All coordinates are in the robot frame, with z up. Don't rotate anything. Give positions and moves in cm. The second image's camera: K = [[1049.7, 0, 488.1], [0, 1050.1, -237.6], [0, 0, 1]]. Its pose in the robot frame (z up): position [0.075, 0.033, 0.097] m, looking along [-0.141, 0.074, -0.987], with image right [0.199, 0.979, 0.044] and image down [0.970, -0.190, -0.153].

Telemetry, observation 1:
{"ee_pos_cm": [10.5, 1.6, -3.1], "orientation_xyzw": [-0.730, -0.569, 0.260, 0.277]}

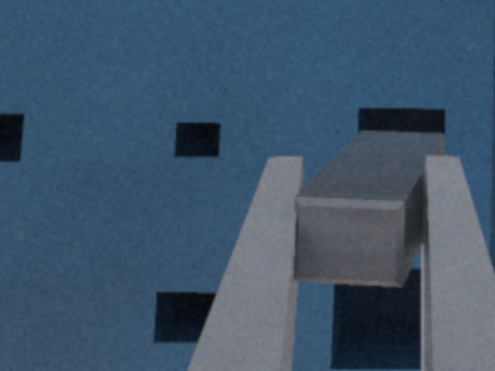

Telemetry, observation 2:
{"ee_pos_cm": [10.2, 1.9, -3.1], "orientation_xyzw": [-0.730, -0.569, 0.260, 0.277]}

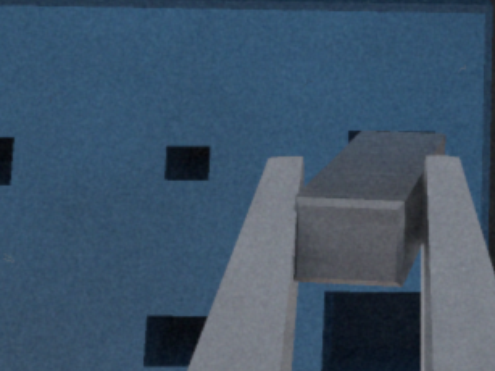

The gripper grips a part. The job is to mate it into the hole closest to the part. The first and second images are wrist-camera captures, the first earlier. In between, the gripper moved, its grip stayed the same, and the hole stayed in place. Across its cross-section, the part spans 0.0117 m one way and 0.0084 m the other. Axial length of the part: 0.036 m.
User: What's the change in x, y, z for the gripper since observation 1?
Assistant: [-0.3, 0.3, 0.0]
